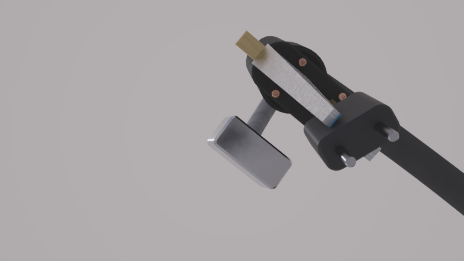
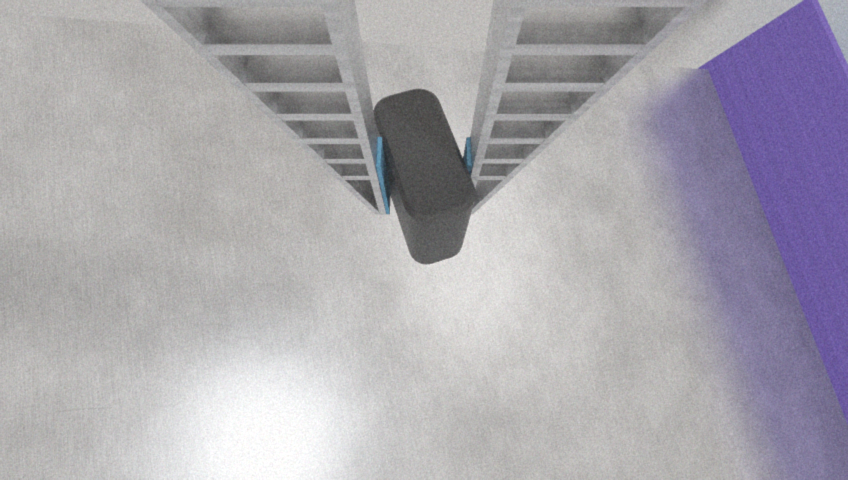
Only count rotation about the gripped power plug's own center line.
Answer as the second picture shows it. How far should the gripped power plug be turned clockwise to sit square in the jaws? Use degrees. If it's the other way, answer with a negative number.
18
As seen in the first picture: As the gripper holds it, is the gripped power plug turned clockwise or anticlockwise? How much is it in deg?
Clockwise, 18 degrees
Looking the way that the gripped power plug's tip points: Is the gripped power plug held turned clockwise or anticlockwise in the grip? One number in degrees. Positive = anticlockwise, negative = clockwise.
18
